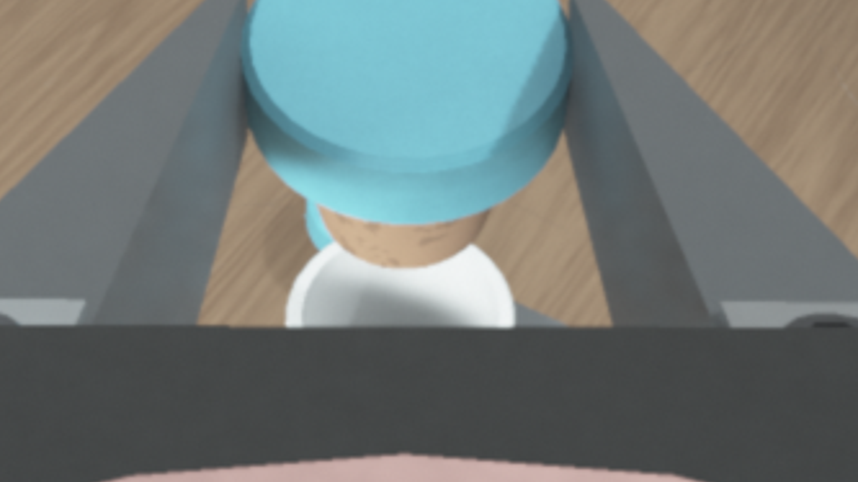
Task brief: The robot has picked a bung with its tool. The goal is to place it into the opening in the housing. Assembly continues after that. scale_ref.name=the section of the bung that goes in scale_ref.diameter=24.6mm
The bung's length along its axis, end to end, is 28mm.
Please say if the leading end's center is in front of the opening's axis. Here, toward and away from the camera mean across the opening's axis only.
Yes
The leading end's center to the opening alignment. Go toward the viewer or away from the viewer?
Away
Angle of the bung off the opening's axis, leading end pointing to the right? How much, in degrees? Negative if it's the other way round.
-1
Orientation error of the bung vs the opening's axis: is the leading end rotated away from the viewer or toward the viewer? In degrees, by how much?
0°
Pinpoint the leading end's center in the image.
(404, 200)
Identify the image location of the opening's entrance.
(400, 312)
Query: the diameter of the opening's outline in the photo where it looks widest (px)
198 px
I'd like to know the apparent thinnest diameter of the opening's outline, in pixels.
164 px
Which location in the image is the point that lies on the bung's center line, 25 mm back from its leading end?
(408, 53)
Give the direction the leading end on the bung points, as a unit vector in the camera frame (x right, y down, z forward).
[-0.05, 0.66, 0.75]
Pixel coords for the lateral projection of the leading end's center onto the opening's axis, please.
(401, 183)
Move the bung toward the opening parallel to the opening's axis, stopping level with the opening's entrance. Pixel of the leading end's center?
(403, 328)
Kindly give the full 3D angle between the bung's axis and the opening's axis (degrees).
1°
